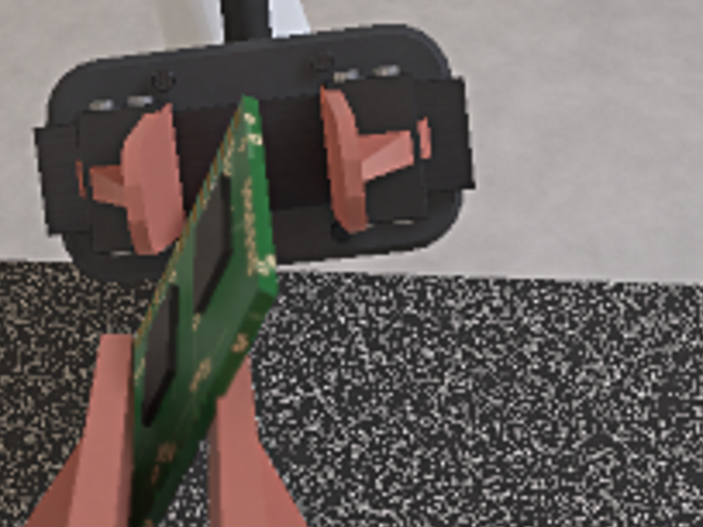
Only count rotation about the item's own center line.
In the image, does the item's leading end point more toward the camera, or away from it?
away
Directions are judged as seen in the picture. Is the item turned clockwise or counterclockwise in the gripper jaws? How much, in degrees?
clockwise, 19 degrees
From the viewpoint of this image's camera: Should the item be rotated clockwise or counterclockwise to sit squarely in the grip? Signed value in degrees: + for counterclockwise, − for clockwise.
19
